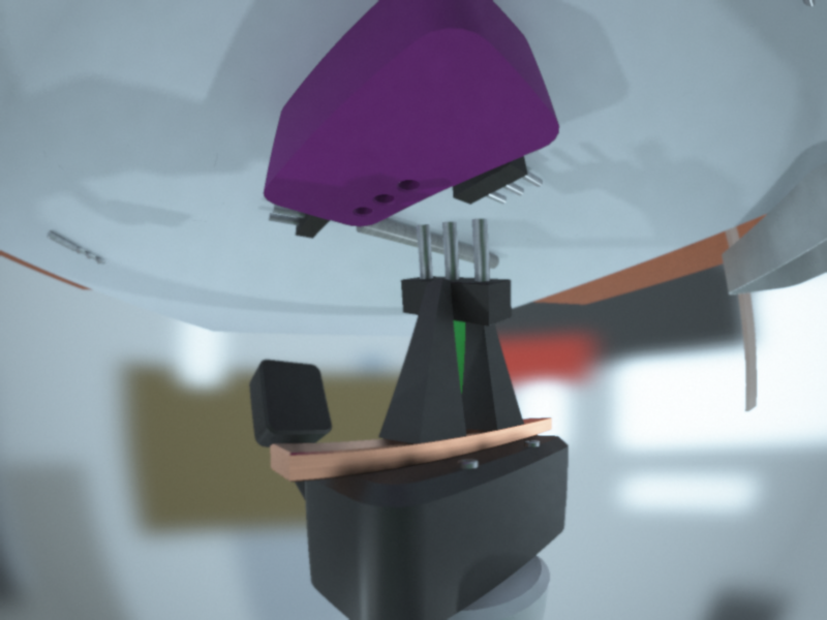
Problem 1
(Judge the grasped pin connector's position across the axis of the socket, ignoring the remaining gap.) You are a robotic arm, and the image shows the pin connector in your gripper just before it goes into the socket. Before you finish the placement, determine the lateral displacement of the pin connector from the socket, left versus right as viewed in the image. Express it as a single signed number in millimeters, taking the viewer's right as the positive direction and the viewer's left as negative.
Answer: +21.3 mm

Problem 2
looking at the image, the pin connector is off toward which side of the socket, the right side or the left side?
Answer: the right side

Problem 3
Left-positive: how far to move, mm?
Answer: 21.3 mm

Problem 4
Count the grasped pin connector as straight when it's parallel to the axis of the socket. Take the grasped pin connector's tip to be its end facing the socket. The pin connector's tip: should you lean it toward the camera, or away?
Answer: away

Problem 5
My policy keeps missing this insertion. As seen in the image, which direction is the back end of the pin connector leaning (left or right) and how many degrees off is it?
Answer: Right, 2 degrees

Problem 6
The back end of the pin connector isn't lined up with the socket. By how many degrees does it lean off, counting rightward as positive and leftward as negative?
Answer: +2°
